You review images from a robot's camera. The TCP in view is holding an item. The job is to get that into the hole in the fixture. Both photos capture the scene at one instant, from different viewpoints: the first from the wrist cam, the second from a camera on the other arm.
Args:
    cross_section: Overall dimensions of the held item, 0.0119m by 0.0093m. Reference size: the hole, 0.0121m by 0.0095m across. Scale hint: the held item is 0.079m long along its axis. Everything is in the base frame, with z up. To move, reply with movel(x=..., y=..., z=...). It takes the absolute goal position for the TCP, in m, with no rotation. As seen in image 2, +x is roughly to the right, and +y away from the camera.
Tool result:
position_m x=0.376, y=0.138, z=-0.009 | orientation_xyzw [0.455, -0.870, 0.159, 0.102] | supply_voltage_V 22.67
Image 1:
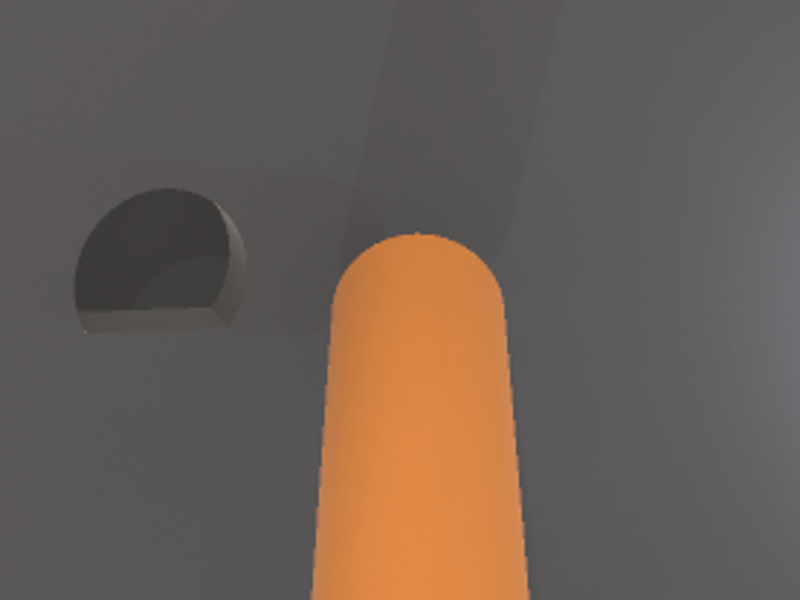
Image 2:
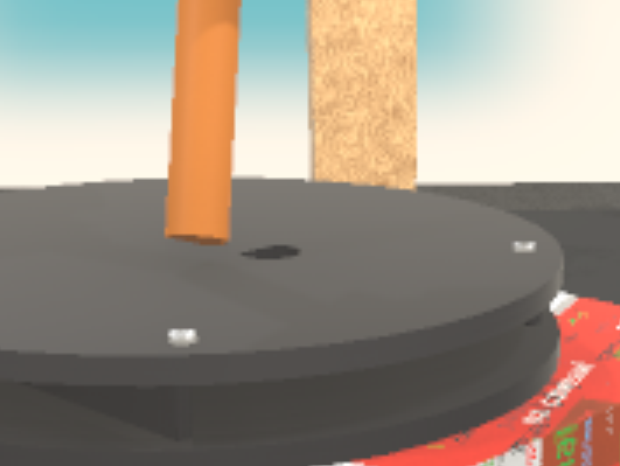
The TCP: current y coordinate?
0.138 m
